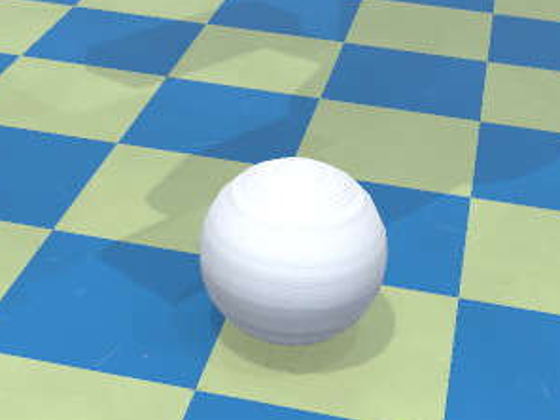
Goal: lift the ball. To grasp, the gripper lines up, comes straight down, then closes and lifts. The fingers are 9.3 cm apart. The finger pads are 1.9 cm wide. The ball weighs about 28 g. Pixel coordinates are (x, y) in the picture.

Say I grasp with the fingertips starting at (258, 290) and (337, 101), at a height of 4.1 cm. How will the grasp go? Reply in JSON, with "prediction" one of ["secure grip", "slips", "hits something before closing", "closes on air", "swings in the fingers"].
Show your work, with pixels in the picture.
Way in: clear.
The fingers overlap it by 0.3 cm from their tips.
They meet a corner or a slope.
That's too steep for friction to hold.
Answer: {"prediction": "slips"}
